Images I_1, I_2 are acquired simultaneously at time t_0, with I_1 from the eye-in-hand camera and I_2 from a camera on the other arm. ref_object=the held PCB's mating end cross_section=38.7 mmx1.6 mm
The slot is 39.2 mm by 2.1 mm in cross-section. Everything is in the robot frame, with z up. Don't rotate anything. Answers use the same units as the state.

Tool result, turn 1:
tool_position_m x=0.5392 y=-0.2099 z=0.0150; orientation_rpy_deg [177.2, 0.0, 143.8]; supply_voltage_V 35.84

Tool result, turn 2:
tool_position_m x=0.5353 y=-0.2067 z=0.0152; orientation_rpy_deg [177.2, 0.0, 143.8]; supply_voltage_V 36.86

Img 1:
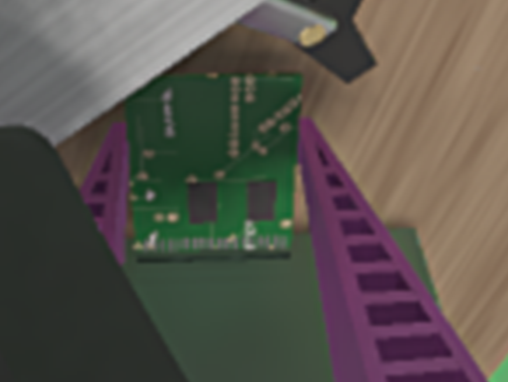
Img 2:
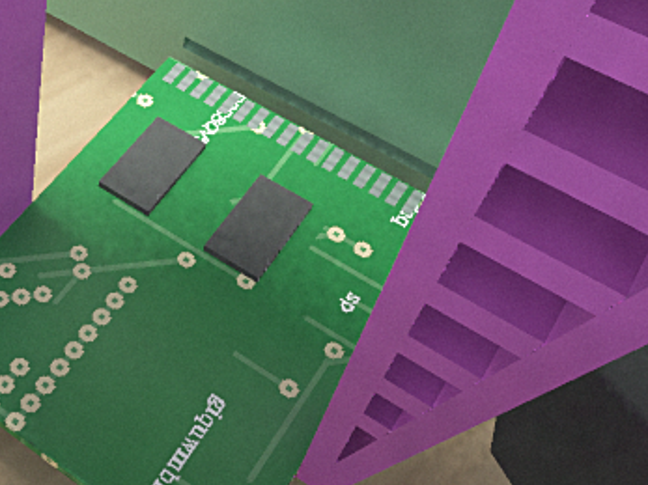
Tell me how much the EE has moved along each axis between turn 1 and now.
x=-0.0039 y=0.0032 z=0.0002
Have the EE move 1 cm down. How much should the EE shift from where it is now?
x=0.0000 y=0.0000 z=-0.0100
